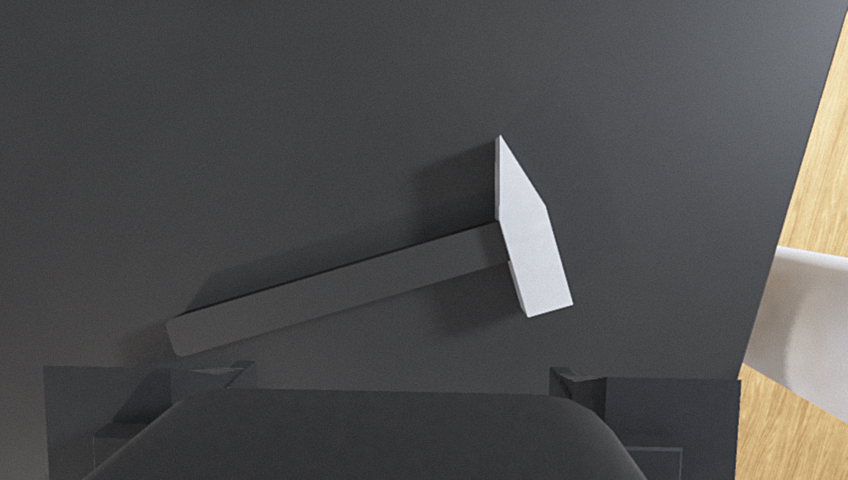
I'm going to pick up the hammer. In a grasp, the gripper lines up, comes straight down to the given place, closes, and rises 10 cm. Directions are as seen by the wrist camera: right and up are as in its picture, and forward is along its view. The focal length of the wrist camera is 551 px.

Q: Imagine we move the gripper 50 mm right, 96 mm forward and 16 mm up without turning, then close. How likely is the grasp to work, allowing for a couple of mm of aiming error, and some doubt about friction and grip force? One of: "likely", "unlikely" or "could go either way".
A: could go either way

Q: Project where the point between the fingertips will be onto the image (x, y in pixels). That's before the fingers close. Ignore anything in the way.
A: [517, 292]

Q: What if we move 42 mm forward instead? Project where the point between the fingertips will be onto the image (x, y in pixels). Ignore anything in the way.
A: [406, 349]

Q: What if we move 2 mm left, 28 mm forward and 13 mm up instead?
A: [400, 318]

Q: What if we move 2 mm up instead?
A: [402, 370]

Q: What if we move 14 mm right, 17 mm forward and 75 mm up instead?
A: [449, 129]
